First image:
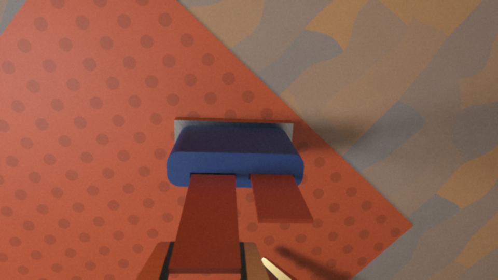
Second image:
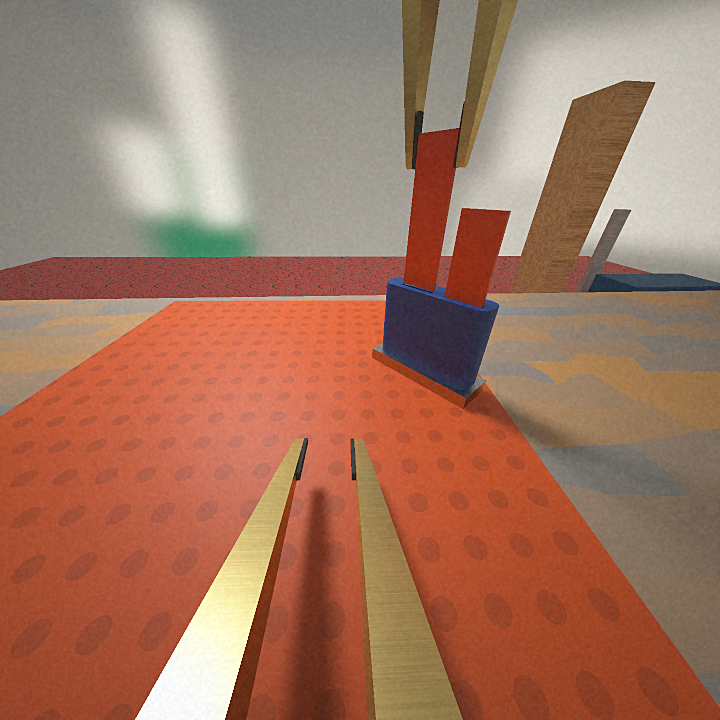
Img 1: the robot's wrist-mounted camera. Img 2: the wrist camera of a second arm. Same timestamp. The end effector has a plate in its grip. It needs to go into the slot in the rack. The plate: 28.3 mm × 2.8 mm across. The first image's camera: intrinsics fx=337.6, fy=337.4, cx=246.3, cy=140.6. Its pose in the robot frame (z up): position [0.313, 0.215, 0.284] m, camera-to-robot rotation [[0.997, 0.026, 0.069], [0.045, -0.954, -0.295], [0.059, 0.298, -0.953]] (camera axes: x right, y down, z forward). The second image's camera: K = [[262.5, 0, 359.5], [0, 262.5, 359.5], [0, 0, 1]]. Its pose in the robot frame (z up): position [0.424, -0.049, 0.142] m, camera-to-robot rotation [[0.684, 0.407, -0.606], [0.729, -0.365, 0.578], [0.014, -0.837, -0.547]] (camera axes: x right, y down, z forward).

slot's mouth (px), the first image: (213, 176)
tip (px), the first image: (213, 176)
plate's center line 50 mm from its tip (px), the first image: (209, 214)
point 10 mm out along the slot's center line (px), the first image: (212, 182)
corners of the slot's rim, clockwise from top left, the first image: (190, 173), (235, 174), (235, 178), (190, 178)
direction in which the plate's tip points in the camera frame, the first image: [-0.06, -0.30, 0.95]
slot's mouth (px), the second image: (417, 288)
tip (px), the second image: (418, 286)
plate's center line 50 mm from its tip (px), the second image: (428, 214)
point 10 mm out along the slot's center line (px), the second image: (419, 275)
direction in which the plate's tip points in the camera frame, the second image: [-0.01, 0.84, 0.55]
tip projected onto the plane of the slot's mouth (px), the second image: (418, 288)
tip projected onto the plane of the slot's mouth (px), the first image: (213, 175)
